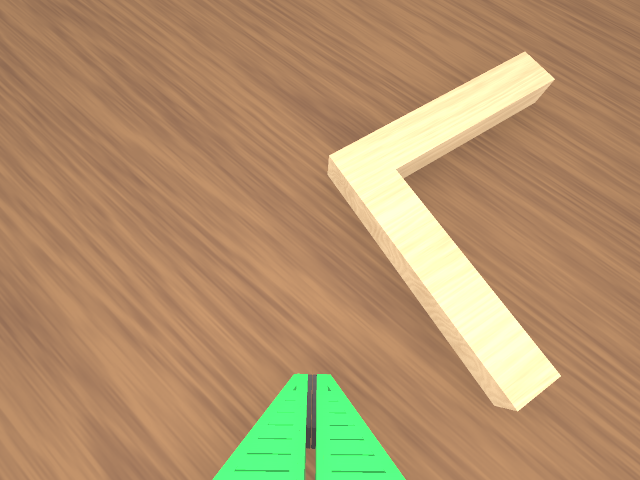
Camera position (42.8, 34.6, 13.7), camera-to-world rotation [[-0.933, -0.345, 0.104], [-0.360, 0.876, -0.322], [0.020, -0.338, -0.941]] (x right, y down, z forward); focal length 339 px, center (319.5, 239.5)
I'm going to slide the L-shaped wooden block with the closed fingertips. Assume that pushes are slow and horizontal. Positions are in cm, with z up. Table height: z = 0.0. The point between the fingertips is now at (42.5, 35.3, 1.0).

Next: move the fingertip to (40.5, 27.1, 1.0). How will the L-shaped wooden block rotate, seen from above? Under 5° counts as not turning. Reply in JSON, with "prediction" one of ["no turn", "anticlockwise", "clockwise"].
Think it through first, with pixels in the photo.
The push goes from (312, 384) to (430, 204).
In the photo, it goes mostly up.
The center of mass is at (442, 190). Projected to the push's height, it's at (444, 186).
The push's line passes through the center of mass.
Pushing up, through the center of mass, slides it with almost no turn.
Answer: {"prediction": "no turn"}

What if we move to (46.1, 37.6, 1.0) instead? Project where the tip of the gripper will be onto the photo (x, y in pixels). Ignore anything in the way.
(186, 411)

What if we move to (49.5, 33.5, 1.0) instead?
(158, 265)

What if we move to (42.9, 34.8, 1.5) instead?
(305, 366)

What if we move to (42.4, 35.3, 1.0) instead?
(315, 386)
